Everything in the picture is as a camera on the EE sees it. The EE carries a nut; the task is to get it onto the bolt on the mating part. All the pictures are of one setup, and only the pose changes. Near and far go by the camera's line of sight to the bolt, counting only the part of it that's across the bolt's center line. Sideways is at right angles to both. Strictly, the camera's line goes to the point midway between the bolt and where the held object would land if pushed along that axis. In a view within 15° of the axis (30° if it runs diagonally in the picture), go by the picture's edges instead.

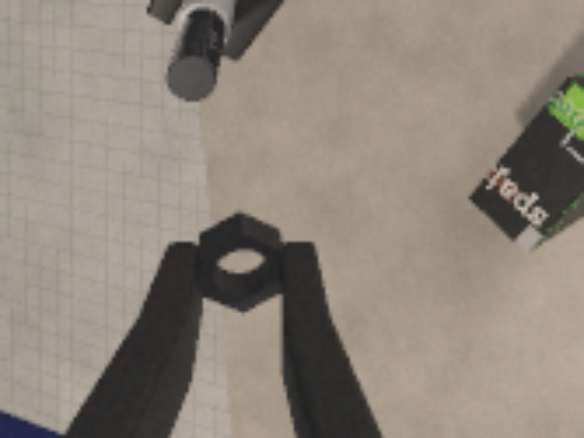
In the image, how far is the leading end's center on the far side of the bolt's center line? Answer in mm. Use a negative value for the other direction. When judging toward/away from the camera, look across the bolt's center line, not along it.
25.3

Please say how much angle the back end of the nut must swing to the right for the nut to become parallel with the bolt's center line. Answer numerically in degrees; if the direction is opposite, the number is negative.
-7

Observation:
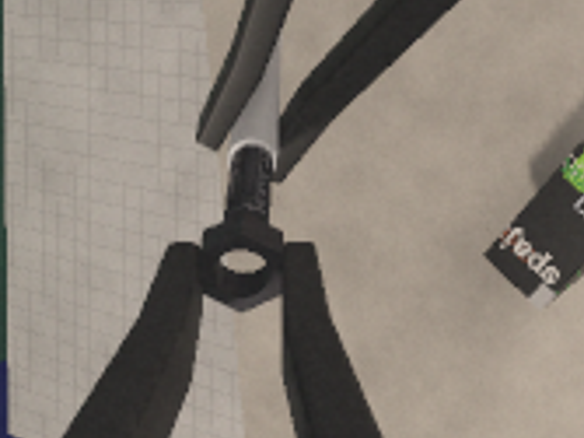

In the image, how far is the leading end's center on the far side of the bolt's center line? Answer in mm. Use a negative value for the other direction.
0.0

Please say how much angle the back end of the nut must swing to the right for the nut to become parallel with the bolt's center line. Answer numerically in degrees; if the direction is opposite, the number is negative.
0

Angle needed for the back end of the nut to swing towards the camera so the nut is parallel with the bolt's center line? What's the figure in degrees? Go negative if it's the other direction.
0

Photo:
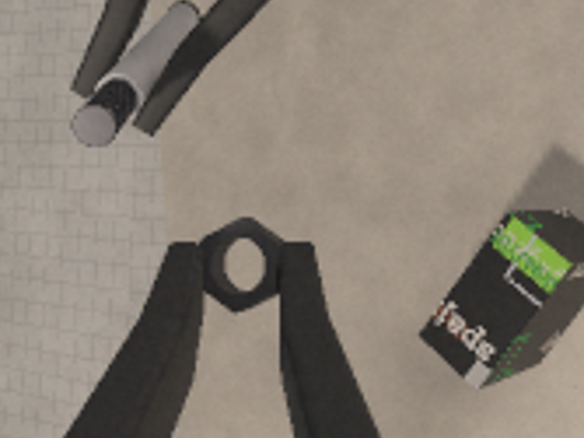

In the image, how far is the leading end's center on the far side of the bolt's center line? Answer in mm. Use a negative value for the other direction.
6.7

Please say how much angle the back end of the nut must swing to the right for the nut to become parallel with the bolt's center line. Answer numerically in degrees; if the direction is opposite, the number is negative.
21

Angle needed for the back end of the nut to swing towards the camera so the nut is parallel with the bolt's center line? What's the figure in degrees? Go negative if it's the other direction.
-13

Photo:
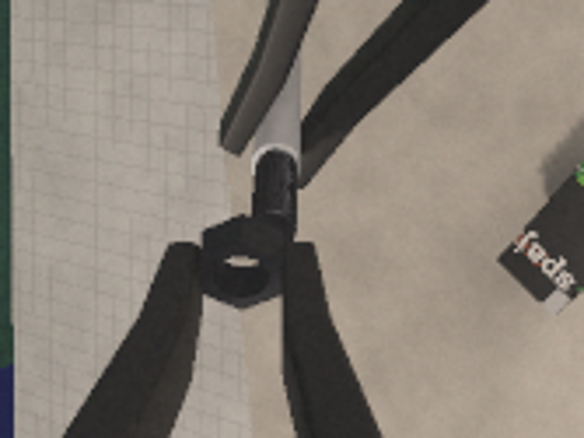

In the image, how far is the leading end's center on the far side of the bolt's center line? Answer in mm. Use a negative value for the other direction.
-0.1

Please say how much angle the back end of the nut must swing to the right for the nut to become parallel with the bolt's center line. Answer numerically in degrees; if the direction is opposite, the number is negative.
-1

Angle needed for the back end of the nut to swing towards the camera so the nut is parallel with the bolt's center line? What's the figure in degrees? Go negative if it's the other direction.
11

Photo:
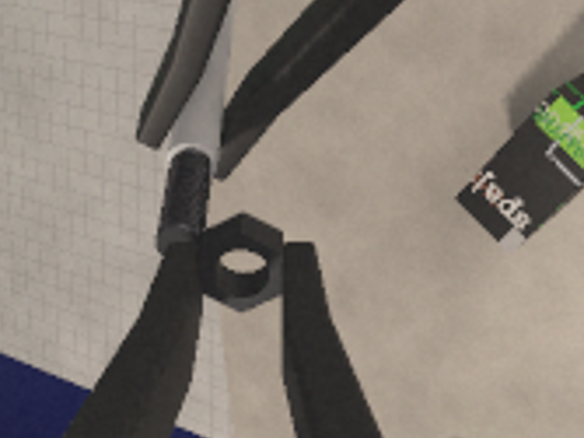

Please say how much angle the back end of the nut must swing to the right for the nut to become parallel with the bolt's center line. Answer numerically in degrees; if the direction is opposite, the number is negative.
1

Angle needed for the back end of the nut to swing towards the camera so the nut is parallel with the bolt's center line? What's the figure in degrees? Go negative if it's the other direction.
-6

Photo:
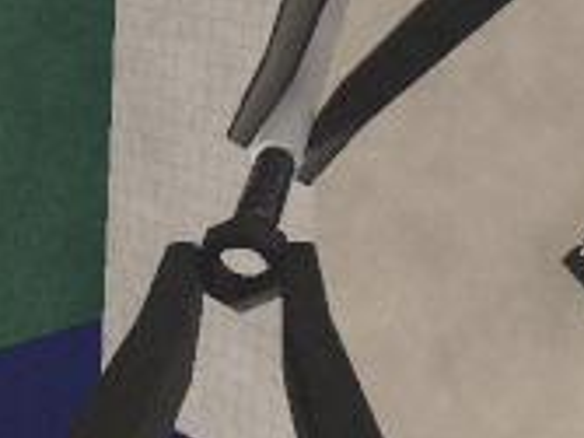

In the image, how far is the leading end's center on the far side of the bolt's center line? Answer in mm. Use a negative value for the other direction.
-0.1

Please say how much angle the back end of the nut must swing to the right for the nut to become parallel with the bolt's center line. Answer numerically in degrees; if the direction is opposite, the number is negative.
-1

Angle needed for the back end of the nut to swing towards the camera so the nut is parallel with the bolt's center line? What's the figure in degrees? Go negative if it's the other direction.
-7

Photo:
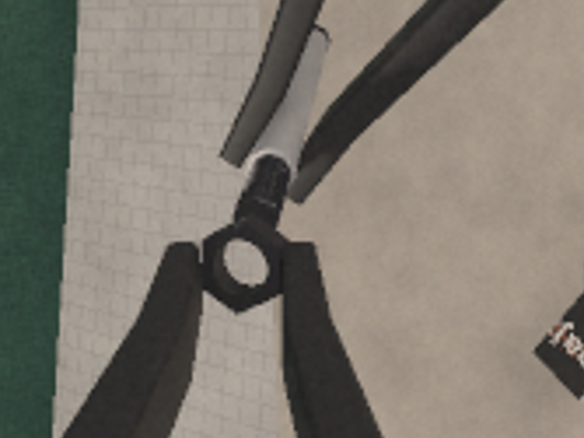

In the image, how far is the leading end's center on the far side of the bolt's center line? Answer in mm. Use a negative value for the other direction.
3.3

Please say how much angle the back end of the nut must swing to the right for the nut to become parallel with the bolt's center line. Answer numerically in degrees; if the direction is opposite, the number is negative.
10

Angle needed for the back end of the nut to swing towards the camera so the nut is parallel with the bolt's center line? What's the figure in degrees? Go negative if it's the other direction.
-10
